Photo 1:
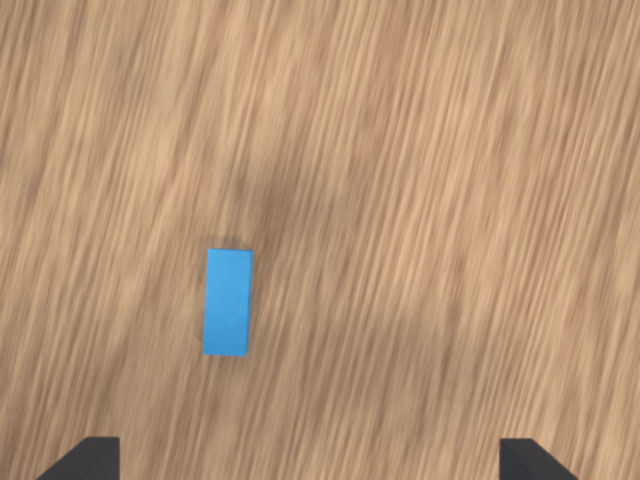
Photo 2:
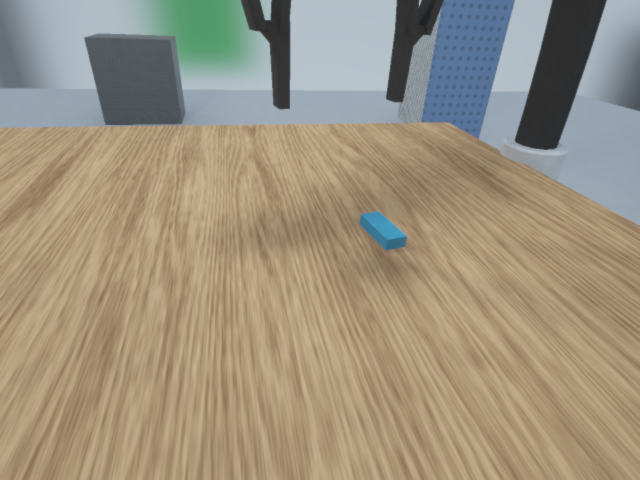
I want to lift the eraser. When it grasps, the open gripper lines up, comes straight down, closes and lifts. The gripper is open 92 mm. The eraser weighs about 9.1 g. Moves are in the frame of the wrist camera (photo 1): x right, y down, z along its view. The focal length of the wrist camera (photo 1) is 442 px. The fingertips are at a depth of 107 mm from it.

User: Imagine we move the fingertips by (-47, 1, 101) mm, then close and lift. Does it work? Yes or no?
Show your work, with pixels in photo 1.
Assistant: Open fingertips: (117, 358) and (313, 359)
Their height above the table: 16 mm
Way in: clear.
Between the pads: nothing. They close 5 mm short of it.
Answer: No
